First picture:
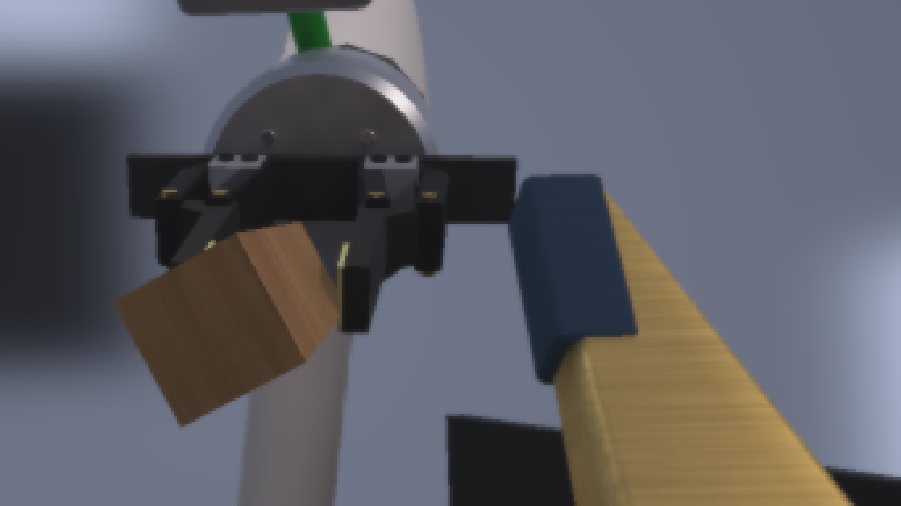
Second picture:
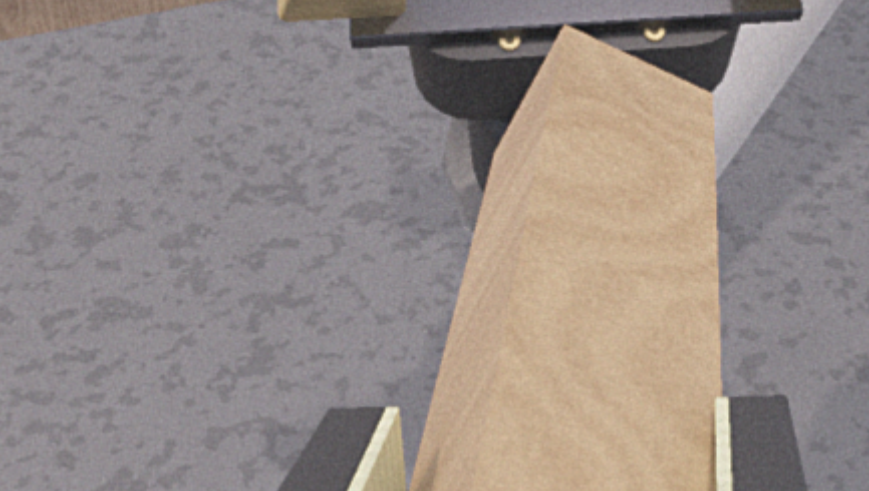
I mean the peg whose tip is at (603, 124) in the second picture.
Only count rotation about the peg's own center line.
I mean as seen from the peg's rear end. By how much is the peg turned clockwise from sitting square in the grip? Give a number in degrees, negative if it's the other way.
30

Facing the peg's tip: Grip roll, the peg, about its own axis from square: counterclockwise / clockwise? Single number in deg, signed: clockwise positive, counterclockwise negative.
-30

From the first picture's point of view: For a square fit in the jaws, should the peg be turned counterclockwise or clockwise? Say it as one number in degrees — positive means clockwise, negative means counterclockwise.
30

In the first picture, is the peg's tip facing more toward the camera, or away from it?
toward

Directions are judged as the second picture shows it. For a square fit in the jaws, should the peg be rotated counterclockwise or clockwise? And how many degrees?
30° counterclockwise
